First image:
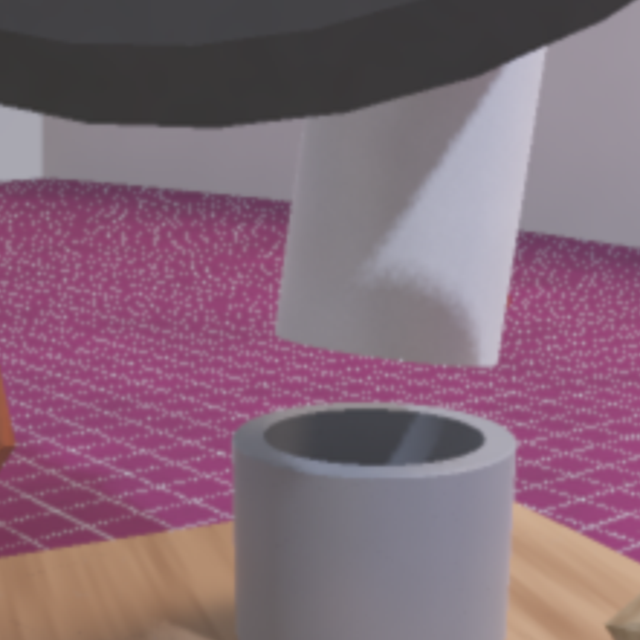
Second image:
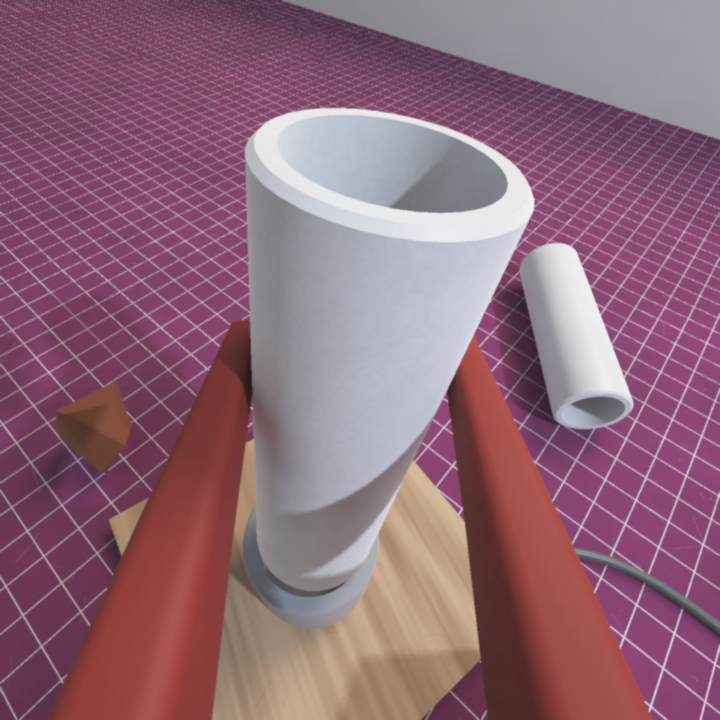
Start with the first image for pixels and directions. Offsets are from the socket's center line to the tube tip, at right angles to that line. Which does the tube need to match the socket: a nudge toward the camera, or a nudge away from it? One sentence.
It needs a nudge away from the camera.
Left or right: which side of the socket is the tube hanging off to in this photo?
right
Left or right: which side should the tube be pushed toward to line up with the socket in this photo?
left
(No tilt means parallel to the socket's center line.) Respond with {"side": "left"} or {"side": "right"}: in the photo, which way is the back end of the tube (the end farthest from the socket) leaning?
{"side": "right"}
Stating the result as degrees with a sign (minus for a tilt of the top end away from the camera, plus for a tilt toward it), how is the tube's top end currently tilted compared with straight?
-5°
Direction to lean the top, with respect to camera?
Toward the camera.
